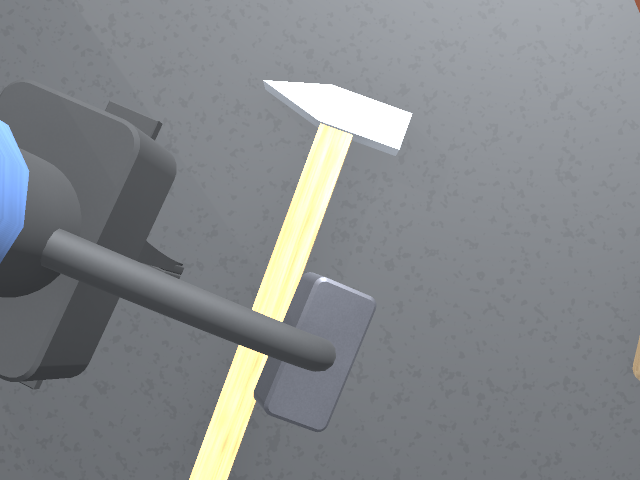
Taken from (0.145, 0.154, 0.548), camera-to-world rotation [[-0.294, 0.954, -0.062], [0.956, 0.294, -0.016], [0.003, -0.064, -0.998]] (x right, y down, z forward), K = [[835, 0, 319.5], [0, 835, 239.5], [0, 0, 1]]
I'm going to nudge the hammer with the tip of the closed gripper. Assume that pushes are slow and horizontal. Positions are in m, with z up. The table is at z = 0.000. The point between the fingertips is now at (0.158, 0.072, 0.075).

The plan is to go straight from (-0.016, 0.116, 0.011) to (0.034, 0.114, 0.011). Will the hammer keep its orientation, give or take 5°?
No.
